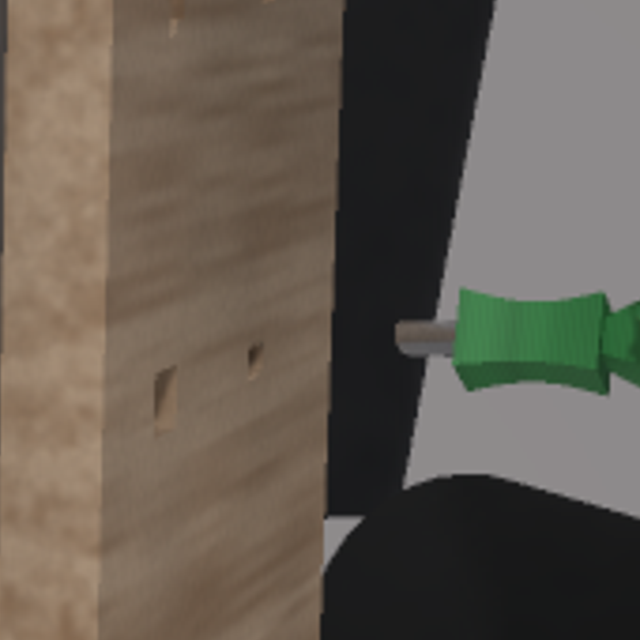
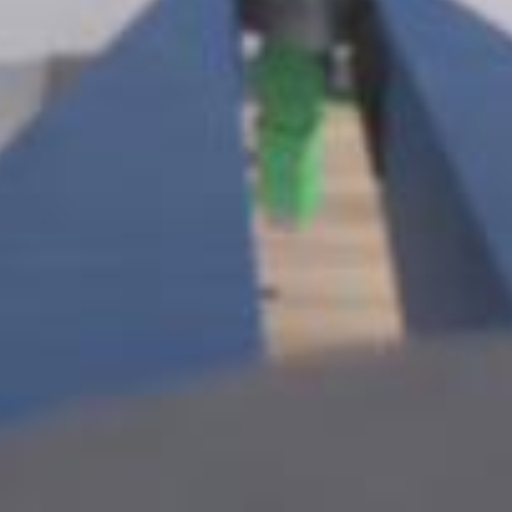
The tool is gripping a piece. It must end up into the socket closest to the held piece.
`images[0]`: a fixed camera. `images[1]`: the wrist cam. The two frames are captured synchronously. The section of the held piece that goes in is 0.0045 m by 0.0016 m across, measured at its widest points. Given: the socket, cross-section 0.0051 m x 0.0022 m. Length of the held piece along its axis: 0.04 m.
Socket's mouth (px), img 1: (256,359)
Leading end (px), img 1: (399,338)
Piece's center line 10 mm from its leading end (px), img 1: (534,342)
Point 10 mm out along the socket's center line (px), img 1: (387,366)
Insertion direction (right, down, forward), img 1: [-0.96, -0.08, 0.28]
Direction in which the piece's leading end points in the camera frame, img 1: [-0.95, -0.06, 0.30]
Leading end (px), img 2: (282,228)
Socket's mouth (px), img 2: (256,292)
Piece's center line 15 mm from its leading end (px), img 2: (288,119)
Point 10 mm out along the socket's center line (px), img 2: (258,224)
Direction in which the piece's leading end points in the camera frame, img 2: [-0.02, 0.84, 0.54]
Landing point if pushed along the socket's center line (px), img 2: (279,305)
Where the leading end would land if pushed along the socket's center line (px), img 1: (249,330)

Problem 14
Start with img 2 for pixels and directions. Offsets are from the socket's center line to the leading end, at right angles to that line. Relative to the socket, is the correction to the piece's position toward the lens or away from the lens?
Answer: Away from the lens
